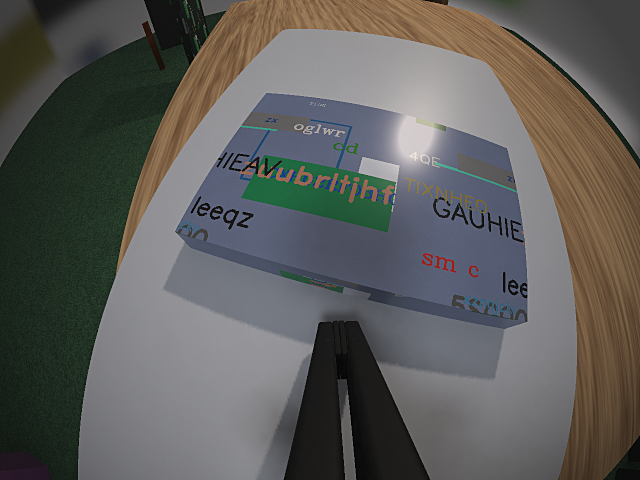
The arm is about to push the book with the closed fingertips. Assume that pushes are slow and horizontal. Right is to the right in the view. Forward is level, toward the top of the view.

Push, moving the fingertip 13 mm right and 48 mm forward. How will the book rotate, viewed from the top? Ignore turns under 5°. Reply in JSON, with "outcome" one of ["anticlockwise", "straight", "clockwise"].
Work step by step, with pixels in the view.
The push goes from [338, 333] to [360, 239].
In the view, it goes mostly up.
The center of mass is at [374, 185]. Projected to the push's height, it's at [373, 189].
The push's line passes through the center of mass.
Pushing up, through the center of mass, slides it with almost no turn.
Answer: {"outcome": "straight"}

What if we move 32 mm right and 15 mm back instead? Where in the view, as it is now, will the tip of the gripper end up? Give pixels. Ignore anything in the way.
[408, 361]
